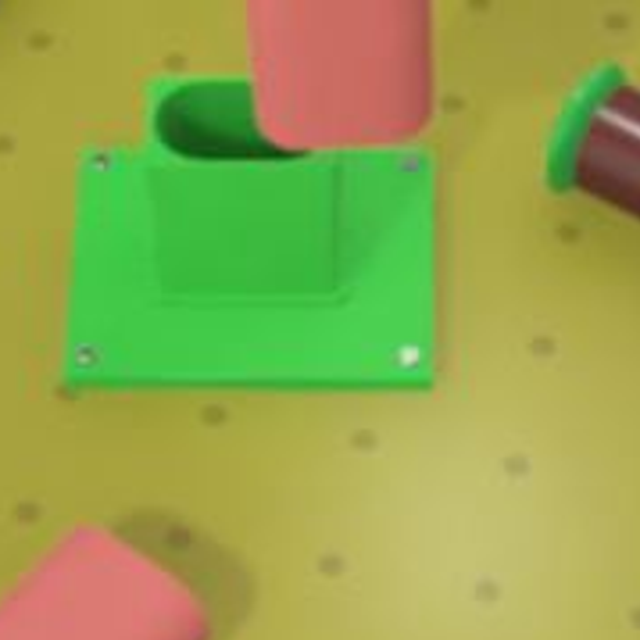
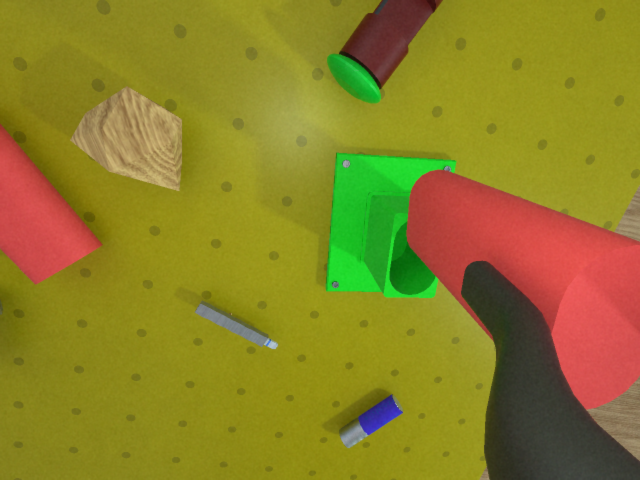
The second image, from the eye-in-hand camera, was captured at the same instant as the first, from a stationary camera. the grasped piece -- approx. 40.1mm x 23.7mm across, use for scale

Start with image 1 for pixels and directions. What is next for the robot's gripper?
Swing the grasped piece's tail end 2.2 degrees to the right, pivoting on its leading end. Twist it 4.7 degrees clockwise, as seen from its tail end. Move the grasped piece 23 mm to the left and 3 mm away from the viewer. Then push it straight in.
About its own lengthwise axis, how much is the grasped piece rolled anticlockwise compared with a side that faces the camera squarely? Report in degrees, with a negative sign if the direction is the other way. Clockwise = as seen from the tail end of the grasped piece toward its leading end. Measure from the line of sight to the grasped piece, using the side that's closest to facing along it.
+1.2
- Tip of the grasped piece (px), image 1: [345, 108]
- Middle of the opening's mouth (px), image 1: [243, 120]
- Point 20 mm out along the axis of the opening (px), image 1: [239, 56]
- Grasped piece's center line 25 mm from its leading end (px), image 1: [340, 25]
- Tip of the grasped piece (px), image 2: [433, 214]
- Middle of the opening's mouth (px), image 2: [415, 257]
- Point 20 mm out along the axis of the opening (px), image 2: [433, 274]
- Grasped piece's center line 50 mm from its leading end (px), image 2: [498, 260]
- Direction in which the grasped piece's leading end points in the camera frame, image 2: [-0.08, -0.35, 0.93]
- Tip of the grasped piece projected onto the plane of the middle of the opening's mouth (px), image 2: [428, 211]
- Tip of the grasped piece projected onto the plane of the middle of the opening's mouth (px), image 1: [345, 128]
